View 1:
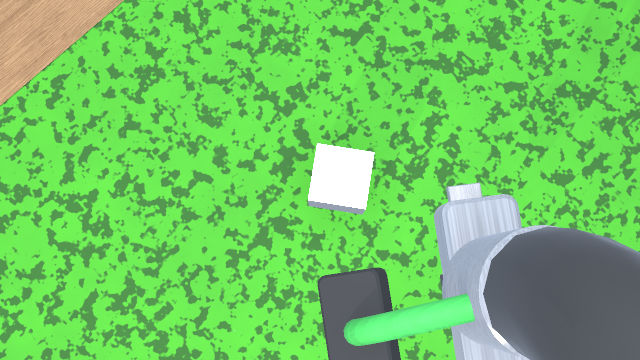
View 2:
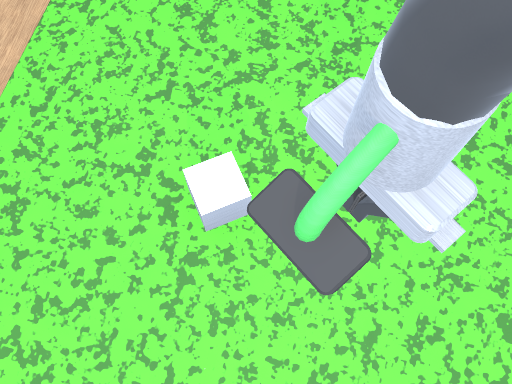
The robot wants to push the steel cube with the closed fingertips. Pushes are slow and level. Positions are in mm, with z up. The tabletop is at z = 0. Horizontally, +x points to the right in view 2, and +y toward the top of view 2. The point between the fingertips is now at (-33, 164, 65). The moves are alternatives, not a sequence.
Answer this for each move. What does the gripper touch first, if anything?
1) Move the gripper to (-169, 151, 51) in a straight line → Nothing
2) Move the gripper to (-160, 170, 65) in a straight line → Nothing
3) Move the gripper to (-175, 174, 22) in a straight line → The steel cube
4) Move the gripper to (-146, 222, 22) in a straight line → The steel cube
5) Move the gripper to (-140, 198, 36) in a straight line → The steel cube
